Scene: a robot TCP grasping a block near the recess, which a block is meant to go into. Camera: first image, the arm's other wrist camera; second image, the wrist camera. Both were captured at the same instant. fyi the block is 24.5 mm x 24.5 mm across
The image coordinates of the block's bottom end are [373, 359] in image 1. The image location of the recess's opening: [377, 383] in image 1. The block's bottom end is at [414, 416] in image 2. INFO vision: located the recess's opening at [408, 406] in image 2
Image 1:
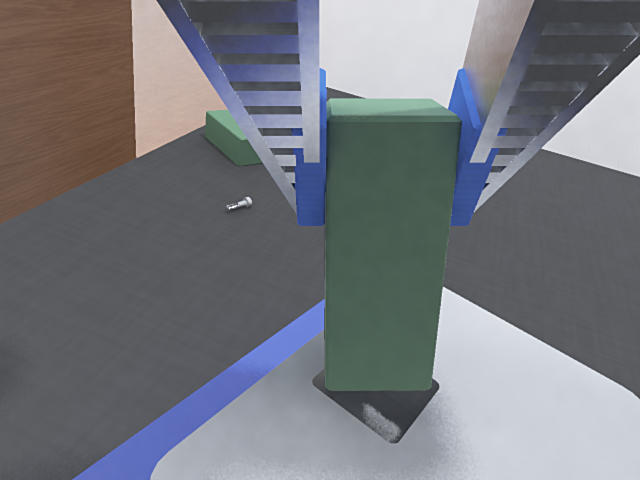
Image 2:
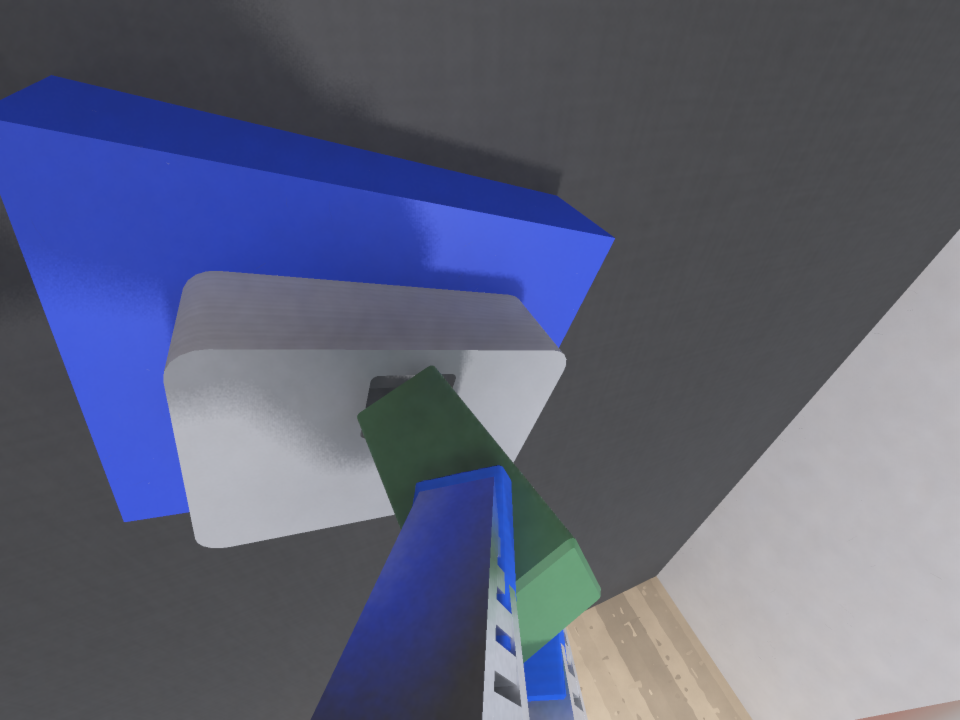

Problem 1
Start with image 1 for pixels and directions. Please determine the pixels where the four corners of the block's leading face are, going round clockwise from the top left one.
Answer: [327, 333], [410, 333], [427, 390], [329, 390]
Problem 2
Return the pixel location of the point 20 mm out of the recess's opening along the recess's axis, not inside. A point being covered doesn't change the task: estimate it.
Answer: [397, 326]
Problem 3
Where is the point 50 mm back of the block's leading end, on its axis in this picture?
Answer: [383, 164]
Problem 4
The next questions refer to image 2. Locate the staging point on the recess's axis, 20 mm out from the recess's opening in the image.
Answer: [427, 460]
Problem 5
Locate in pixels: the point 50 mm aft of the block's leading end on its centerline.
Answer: [501, 559]
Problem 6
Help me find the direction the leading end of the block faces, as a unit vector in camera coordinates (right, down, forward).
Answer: [-0.46, -0.44, 0.77]
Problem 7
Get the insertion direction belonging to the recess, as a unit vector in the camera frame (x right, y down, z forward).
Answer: [-0.38, -0.64, 0.67]
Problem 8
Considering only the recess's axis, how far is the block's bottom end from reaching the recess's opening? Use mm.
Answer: 7 mm
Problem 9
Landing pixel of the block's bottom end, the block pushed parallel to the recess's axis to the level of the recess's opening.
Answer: [408, 399]
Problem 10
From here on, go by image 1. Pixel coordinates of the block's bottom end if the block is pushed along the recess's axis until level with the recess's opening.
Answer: [367, 377]
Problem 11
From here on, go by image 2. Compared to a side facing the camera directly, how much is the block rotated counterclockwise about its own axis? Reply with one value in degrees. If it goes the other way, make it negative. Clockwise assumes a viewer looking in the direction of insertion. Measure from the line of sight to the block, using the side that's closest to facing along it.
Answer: 4
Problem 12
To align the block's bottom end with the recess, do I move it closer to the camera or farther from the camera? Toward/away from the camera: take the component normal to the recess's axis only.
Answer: Farther
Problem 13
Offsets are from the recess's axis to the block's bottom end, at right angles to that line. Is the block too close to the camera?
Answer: Yes.
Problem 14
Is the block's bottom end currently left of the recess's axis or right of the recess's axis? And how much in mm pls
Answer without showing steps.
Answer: Right, 1 mm
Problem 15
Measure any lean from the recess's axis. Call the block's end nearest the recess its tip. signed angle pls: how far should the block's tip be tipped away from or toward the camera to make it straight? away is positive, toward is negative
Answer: -12°
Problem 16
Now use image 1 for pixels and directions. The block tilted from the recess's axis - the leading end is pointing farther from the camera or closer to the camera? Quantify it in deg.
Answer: Closer, 5 deg
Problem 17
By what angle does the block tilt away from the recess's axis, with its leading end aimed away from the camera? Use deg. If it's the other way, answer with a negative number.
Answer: -5
